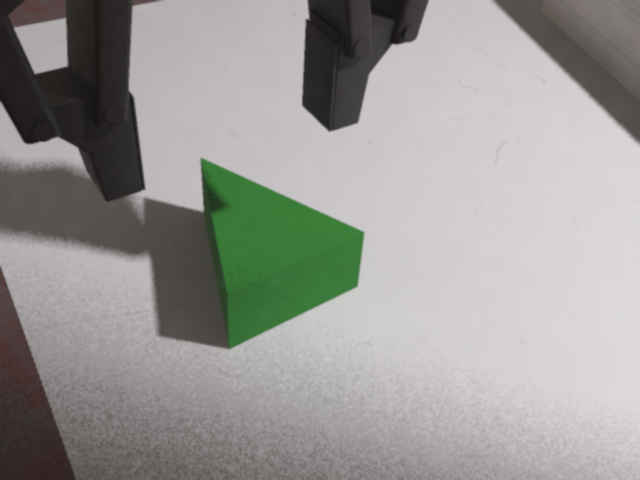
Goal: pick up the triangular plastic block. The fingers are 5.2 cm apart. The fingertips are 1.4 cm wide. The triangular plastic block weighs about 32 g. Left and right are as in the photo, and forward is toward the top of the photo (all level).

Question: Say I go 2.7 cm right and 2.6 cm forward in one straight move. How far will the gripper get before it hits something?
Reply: All the way
